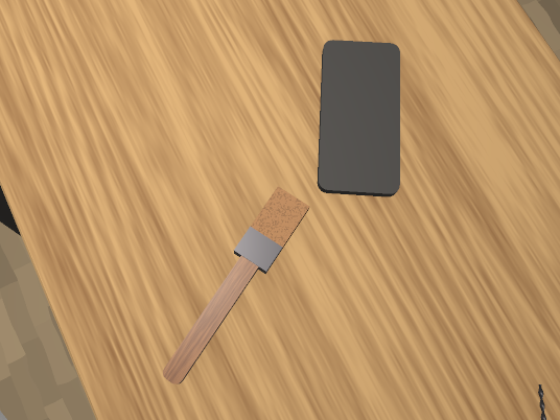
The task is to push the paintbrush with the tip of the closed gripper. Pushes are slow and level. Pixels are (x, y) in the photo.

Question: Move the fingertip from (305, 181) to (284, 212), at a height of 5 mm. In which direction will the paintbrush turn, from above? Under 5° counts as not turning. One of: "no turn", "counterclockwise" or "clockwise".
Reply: no turn
